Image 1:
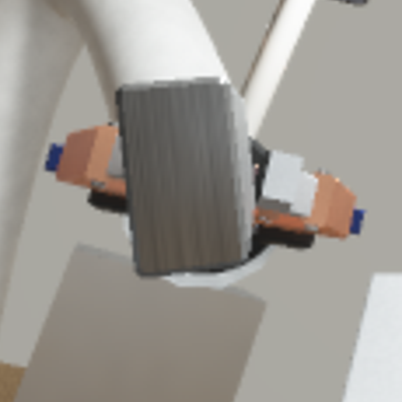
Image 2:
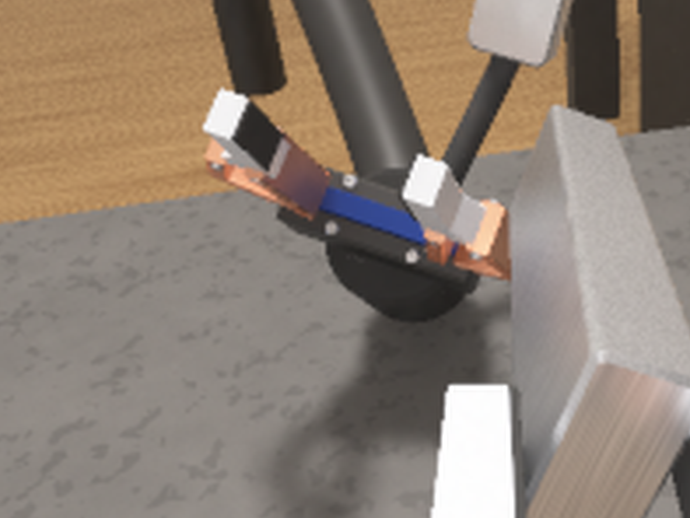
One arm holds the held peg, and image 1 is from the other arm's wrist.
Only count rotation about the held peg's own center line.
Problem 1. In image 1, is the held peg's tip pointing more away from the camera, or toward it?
toward

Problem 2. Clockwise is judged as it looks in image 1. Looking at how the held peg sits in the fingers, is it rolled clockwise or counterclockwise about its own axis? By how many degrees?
20° counterclockwise
